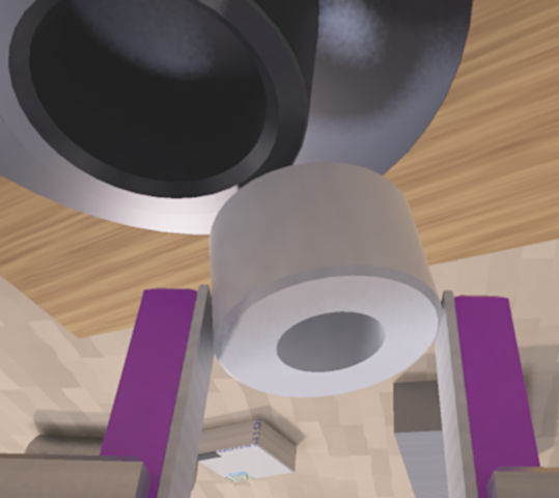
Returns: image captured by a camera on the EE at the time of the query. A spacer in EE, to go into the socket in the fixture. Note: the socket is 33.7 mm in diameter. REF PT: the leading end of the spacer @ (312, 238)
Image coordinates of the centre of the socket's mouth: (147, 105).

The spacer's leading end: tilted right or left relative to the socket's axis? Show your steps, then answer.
Leading end at (312, 238)
20 mm back along its center line: (331, 343)
If it were straight, that would be at (303, 343)
The difference has a component of 27.0 px right
At about 6.92 px/mm, that's 27.0 / 6.92 = 3.9 mm
Its tail end leans asin(3.9 / 20) = 11° that way, so its leading end points left
Answer: Left
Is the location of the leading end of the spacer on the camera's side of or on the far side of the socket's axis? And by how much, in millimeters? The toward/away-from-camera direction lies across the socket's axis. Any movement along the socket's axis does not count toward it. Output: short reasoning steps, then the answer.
Leading end at (312, 238), socket at (147, 105)
Gap along the axis ≈ 4.8 mm
Pushed straight in, it lands at (314, 217)
Its miss has a component of 71.6 px away from the camera
Scale that way ≈ 4.73 px/mm
Offset = 71.6 / 4.73 = 15.1 mm
Answer: Far side, 15.1 mm
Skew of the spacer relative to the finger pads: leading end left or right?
Left
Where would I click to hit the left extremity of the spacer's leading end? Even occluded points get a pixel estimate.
(210, 231)
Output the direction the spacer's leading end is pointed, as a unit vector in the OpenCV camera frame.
[-0.15, -0.75, 0.64]
